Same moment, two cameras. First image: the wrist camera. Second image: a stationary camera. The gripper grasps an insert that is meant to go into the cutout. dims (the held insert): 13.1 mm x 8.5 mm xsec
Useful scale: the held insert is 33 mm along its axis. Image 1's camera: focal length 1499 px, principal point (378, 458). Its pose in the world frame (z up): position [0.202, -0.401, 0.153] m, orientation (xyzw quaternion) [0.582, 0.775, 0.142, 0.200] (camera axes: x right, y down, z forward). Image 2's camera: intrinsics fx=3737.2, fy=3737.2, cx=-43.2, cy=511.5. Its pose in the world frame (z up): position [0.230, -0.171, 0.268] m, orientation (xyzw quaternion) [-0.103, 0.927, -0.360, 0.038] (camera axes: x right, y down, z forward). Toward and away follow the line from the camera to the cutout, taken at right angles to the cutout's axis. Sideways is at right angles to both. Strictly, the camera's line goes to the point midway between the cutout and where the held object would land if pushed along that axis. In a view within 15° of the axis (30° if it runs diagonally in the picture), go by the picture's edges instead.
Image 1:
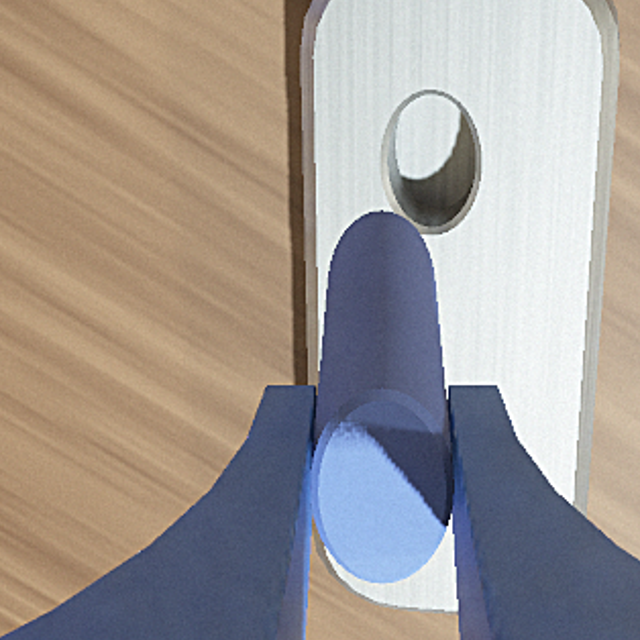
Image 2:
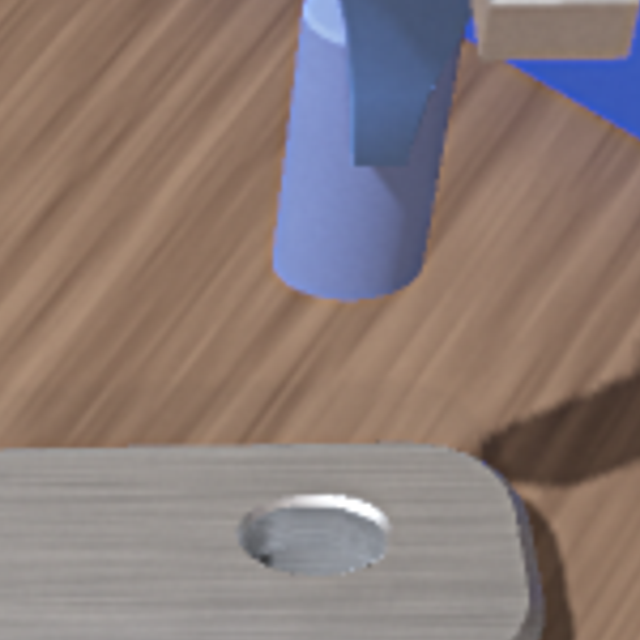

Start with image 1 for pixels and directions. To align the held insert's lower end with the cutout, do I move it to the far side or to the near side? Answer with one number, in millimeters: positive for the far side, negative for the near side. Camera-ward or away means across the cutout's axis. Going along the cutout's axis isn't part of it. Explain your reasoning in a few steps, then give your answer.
Image 1: tip at (381, 288), cutout at (430, 164)
Image 2: tip at (347, 264), cutout at (315, 534)
Let g be the gap along the axis, d the offset away from image 1's camera, and s the offset to the right in image 1
s ≈ 0.1 mm
In image 1 it looks 10.3 mm out along the axis: 0.3 g + 0.95 d = 10.3
In image 2 it looks 23.5 mm out along the axis: 0.67 g + 0.13 d - 0.73 s = 23.5
Solving: g = 35.2 mm, d = -0.3 mm
Answer: 0.3

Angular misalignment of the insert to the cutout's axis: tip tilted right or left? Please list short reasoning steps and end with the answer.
Tip at (381, 288)
30 mm back along its center line: (382, 468)
If it were straight, that would be at (310, 464)
The difference has a component of 67.6 px right
At about 16.55 px/mm, that's 67.6 / 16.55 = 4.1 mm
Its tail end leans asin(4.1 / 30) = 8° that way, so its tip points left
Answer: left
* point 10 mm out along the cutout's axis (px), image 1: (418, 194)
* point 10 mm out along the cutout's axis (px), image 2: (323, 461)
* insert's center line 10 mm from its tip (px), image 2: (358, 191)
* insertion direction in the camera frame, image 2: [0.00, 0.67, 0.74]
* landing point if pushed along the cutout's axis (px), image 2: (316, 535)
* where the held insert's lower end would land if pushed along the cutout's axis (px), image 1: (432, 163)

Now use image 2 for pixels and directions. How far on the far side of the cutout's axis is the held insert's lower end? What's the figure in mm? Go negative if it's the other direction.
-0.1
